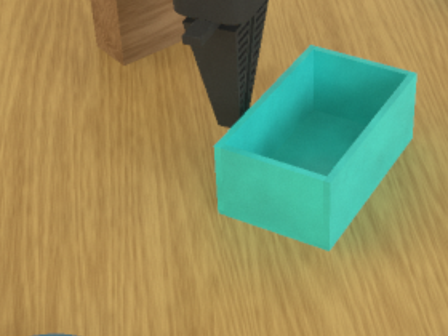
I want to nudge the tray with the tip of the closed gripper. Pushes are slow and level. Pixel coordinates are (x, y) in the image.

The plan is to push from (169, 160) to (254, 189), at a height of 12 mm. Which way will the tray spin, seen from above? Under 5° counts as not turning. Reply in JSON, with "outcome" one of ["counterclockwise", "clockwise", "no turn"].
{"outcome": "counterclockwise"}

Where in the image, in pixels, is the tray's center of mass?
(319, 148)

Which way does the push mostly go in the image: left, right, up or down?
right
